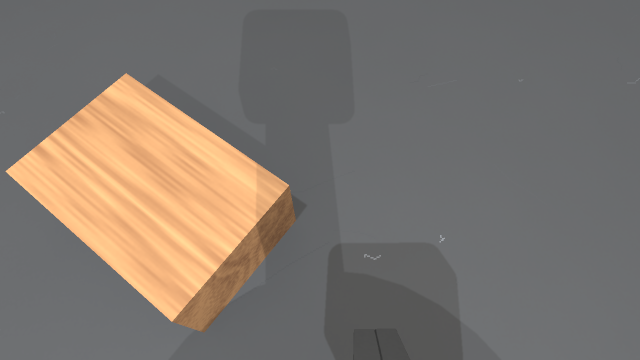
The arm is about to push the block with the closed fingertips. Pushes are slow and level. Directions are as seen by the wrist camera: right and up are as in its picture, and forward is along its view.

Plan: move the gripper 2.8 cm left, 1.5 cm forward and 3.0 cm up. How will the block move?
It slides, and turns counterclockwise by about 15° (seen from above).

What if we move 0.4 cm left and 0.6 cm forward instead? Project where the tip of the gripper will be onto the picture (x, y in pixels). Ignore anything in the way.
(349, 345)
